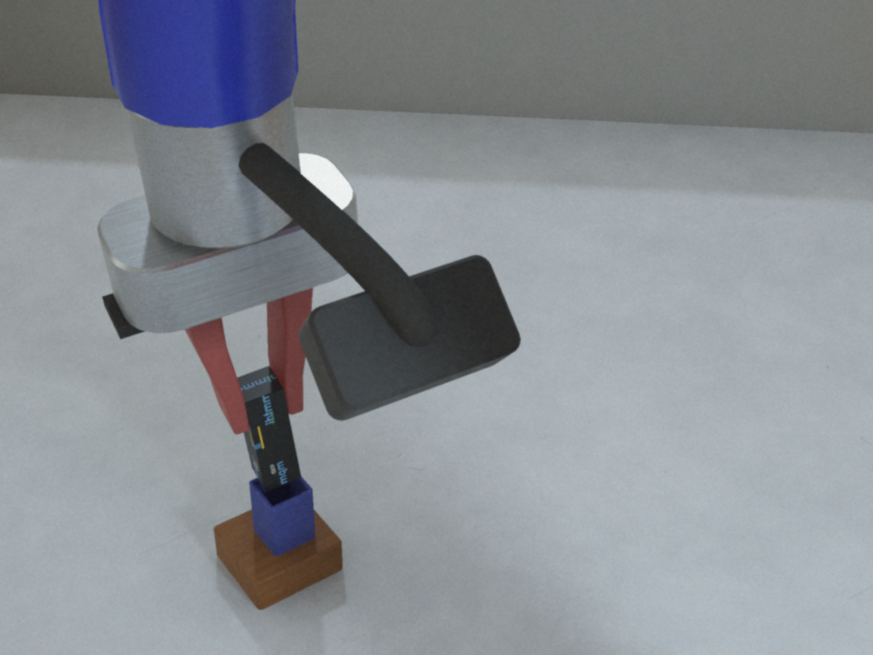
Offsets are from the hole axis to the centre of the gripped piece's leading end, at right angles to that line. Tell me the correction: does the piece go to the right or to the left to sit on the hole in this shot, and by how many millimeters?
To the right, 1.4 millimeters

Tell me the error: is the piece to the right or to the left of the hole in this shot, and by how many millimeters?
To the left, 1.4 millimeters

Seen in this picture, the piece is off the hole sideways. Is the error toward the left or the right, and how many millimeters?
Toward the left, 1.4 mm

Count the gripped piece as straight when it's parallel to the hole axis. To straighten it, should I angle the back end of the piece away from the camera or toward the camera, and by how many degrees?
Away from the camera, 2 degrees

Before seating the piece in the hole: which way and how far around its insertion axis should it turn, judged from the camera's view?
counterclockwise 8°

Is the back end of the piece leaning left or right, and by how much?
Left, 5°

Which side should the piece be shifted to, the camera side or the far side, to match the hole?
The camera side, 3.7 mm.

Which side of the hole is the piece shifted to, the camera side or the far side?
The far side, 3.7 mm.
